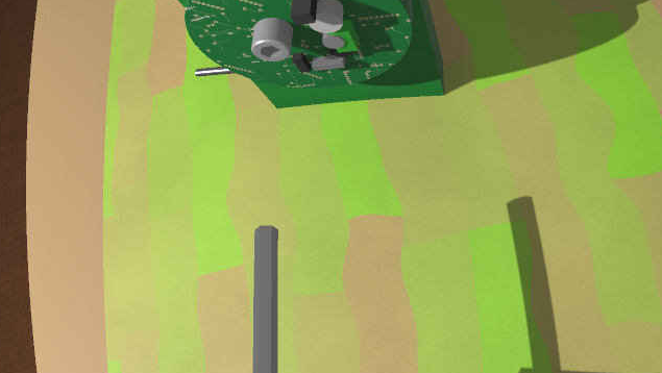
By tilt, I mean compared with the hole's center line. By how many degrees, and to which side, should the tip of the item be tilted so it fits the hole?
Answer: 5° to the right
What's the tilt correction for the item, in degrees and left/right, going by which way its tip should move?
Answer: 5° right
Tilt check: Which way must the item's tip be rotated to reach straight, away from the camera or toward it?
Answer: The tip must be rotated 6° toward the camera.
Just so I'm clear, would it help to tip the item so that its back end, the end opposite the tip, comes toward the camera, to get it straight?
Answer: No
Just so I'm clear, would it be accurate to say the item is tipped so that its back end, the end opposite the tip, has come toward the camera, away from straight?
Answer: Yes
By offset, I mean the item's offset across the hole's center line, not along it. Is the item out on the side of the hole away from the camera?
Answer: Yes
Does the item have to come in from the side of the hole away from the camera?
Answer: Yes
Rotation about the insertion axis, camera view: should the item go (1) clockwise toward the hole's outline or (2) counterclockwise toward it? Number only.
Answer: 2
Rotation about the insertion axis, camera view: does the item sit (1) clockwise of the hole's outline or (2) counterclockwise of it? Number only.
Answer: 1
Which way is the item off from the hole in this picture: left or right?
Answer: right
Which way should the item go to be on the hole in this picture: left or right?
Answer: left
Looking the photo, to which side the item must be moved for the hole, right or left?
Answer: Left
